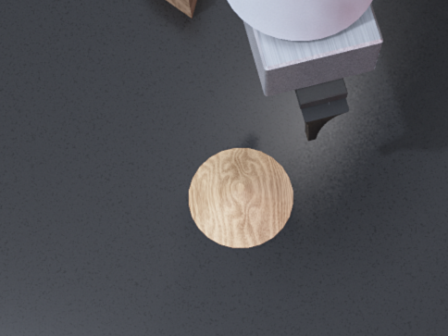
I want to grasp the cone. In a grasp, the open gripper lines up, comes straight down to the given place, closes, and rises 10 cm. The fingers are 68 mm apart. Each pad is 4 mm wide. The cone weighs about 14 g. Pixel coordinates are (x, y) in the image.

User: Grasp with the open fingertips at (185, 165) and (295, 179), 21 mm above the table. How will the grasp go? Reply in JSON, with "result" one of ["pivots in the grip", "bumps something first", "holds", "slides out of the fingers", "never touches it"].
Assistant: {"result": "never touches it"}
